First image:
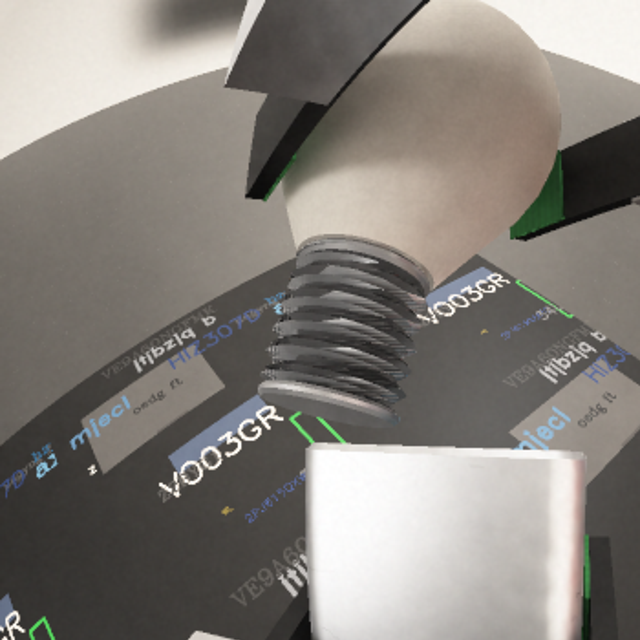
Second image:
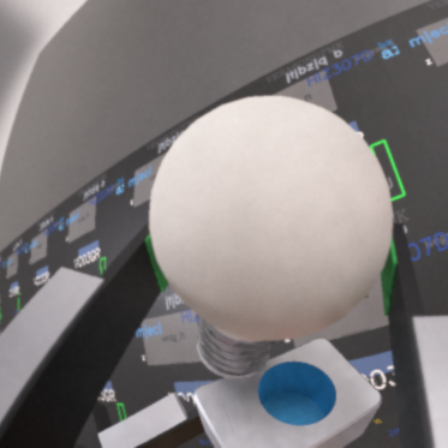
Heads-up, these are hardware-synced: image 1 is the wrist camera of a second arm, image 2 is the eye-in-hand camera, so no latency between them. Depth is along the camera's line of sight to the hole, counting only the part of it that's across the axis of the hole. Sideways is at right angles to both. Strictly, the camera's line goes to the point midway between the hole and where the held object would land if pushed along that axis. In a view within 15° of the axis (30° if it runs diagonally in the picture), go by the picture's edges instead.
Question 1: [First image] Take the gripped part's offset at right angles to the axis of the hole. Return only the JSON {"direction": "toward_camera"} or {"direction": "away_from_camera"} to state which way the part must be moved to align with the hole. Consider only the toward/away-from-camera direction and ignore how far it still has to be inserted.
{"direction": "away_from_camera"}

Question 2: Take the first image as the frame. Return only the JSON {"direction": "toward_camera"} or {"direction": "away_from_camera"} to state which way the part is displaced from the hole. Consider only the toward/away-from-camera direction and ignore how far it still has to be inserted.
{"direction": "toward_camera"}

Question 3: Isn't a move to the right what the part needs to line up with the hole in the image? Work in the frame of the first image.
Yes

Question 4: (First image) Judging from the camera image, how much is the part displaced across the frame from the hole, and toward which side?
26.1 mm toward the left

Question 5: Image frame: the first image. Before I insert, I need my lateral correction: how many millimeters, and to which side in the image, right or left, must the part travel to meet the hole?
26.1 mm, right

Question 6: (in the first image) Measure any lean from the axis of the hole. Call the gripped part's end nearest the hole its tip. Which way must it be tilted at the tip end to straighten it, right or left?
right

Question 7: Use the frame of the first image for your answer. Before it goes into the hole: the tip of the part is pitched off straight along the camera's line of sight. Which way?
Toward the lens
